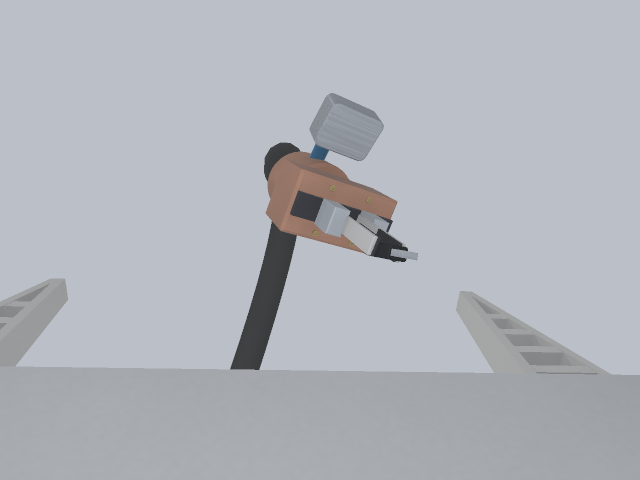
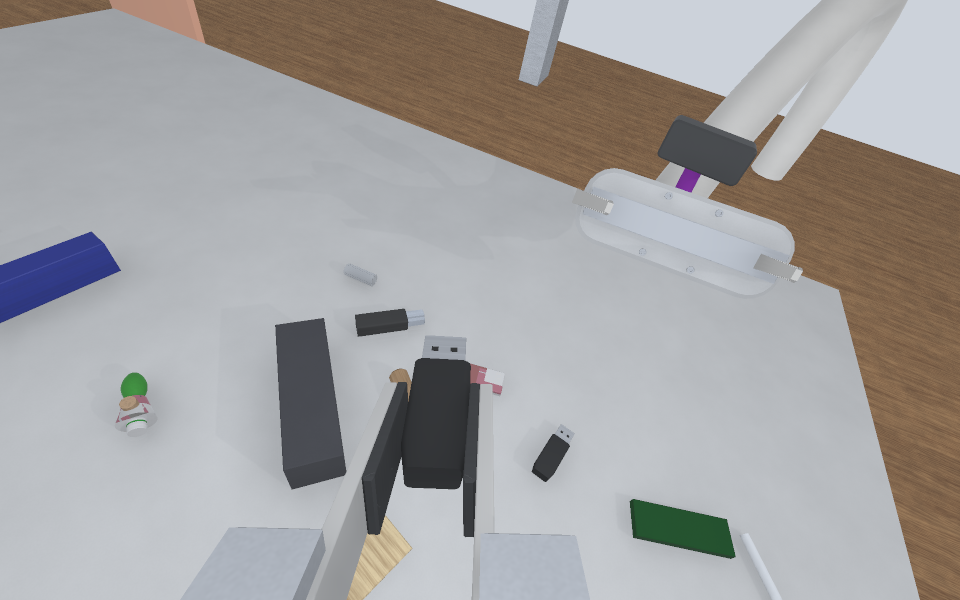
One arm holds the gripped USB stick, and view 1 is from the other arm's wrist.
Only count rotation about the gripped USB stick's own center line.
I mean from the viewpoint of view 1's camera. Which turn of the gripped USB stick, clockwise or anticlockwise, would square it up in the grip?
clockwise
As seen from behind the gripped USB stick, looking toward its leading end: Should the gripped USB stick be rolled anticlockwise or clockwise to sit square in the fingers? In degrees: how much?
4 degrees anticlockwise
